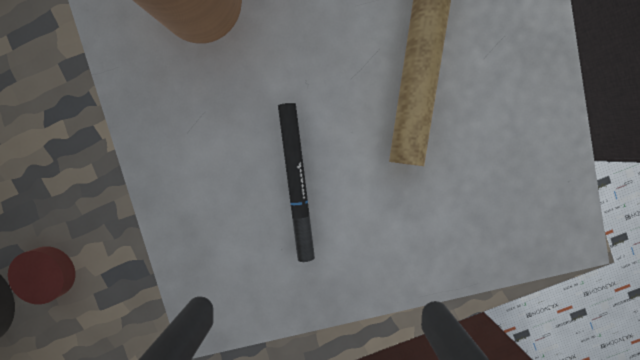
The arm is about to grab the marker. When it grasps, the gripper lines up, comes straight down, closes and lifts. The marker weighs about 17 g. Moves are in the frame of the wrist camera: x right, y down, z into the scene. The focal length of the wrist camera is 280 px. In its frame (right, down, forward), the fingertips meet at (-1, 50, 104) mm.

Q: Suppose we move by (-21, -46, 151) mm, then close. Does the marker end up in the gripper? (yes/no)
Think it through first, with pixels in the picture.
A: Open fingertips: (254, 183) and (337, 184)
Their height above the table: 5 mm
Way in: clear.
The fingers overlap it by 11 mm from their tips.
Width at the pads: 16 mm
Once gripped, the pads press on it about 5° from head-on.
Weight: about 17 g
Center of mass: (296, 184), 0 mm horizontally from the middle of where it's gripped
The pads can hold that.
Answer: yes
